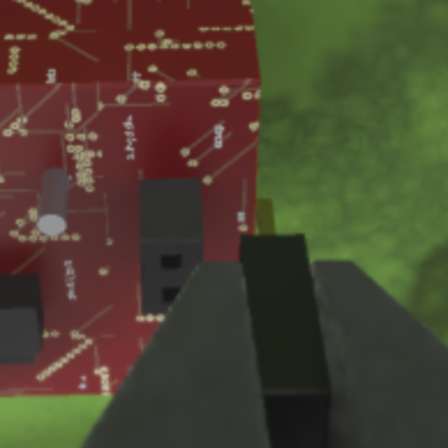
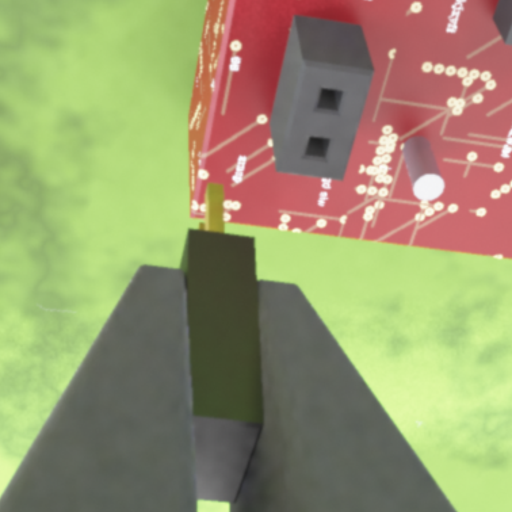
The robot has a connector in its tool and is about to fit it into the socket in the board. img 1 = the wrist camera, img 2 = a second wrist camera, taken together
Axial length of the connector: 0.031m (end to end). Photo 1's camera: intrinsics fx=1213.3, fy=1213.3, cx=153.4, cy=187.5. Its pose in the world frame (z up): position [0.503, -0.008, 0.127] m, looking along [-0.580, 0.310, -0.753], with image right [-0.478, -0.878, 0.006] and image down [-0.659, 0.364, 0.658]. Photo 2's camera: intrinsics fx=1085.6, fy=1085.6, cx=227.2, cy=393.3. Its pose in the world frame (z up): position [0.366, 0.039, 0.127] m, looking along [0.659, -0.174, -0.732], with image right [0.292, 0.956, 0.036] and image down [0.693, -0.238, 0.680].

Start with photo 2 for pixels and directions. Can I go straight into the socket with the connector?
No. Tilt the connector's back end 8 degrees toward the viewer, pivoting on its tip. Shift the connector 12 mm to the right and 6 mm toward the viewer. Then slide it straight in.
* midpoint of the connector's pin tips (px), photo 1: [262, 225]
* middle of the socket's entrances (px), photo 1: [172, 280]
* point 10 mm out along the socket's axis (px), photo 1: [173, 349]
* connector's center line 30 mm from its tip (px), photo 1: [289, 435]
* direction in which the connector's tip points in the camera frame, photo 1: [0.00, -0.55, 0.84]
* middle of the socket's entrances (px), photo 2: [324, 125]
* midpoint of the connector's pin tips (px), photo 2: [209, 209]
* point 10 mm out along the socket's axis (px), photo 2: [335, 181]
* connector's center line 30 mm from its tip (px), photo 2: [212, 456]
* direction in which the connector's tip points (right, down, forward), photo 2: [-0.02, -0.77, 0.63]
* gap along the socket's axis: 2 mm
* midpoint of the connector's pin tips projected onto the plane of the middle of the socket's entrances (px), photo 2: [209, 198]
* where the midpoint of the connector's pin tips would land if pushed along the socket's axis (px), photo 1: [261, 212]

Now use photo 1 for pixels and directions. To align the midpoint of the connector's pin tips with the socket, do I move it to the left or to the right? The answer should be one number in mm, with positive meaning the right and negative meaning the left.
-10

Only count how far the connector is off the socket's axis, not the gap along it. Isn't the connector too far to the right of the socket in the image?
Yes
